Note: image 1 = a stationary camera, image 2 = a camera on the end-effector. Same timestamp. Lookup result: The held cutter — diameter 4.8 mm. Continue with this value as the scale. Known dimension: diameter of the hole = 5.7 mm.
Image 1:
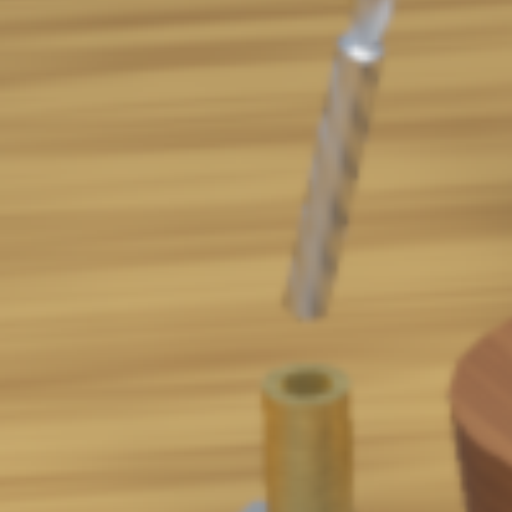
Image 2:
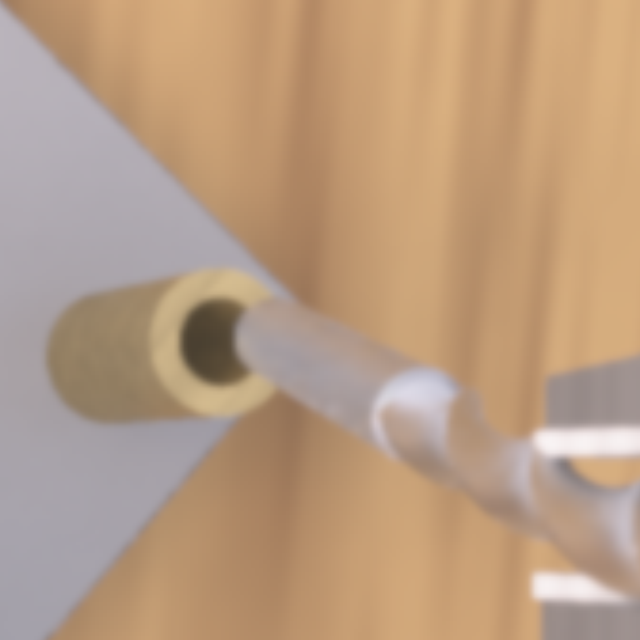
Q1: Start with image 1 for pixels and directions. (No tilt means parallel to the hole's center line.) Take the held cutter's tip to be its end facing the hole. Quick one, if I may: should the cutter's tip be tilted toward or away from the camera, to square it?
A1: Toward
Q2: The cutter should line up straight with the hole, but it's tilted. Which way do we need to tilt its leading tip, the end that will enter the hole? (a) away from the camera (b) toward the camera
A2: b
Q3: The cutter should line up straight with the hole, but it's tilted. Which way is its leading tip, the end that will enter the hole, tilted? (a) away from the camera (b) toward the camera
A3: a
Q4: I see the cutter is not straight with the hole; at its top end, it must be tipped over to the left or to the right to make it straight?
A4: It must be tipped to the left.
